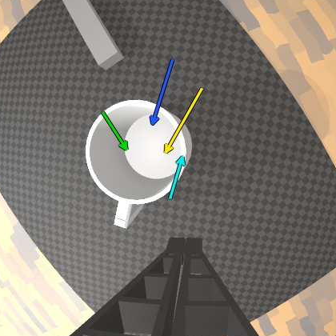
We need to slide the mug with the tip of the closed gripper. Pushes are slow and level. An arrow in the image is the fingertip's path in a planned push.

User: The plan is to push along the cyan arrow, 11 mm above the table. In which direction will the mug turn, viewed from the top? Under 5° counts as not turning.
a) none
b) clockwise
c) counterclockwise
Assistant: c
